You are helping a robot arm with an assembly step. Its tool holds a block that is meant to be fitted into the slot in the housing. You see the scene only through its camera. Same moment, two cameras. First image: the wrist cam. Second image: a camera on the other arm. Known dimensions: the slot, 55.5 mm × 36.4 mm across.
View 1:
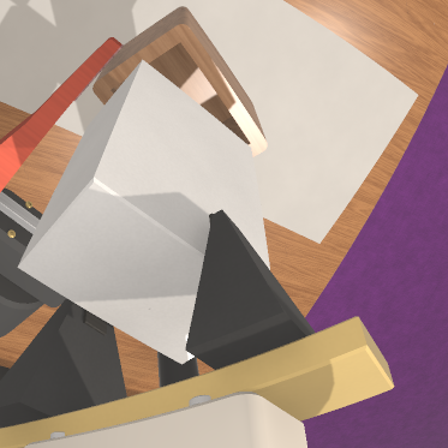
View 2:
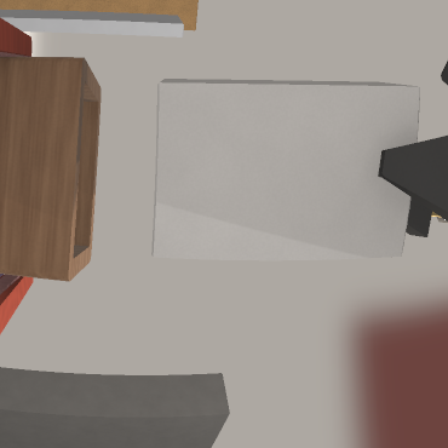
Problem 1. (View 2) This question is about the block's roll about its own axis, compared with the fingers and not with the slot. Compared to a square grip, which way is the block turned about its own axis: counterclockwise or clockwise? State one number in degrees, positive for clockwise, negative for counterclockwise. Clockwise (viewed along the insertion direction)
-15
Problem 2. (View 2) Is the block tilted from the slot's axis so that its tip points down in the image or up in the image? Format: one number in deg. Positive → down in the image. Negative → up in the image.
0
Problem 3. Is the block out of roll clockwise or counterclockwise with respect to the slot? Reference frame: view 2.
Counterclockwise
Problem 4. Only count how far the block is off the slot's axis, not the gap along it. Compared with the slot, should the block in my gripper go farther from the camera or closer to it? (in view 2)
It should go farther from the camera.
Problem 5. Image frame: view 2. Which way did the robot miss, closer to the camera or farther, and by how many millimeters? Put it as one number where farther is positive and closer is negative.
-2.6 mm
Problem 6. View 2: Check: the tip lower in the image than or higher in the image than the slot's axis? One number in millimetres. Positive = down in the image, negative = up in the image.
-4.4
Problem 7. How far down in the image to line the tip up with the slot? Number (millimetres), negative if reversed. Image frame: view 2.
4.4
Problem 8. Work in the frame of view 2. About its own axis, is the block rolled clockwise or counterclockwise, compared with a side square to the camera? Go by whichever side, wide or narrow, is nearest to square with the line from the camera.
Counterclockwise
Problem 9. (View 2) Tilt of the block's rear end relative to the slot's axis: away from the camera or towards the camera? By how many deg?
3° towards
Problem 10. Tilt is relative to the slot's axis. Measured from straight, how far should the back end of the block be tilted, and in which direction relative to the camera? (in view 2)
3°, away from the camera
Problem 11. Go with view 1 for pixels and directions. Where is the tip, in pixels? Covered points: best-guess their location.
(169, 135)
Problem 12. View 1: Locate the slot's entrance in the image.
(182, 116)
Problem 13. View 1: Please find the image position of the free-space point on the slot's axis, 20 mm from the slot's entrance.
(182, 135)
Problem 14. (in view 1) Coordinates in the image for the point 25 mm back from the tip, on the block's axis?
(164, 167)
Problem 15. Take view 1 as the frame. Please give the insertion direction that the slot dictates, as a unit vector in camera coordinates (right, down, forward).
[0.07, -0.55, 0.83]
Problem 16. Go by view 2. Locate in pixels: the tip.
(158, 161)
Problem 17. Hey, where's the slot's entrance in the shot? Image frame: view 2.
(87, 171)
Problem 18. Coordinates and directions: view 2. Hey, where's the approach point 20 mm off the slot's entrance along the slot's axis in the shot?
(146, 174)
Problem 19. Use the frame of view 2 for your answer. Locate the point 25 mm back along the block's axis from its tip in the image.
(233, 163)
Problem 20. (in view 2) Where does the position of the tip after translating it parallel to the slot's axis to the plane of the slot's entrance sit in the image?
(87, 158)
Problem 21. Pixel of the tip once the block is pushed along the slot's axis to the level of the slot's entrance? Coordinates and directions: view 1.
(171, 112)
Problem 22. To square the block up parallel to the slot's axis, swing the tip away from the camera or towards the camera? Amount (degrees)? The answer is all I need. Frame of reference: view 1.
2° away
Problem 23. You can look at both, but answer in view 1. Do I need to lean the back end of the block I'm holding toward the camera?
Yes.
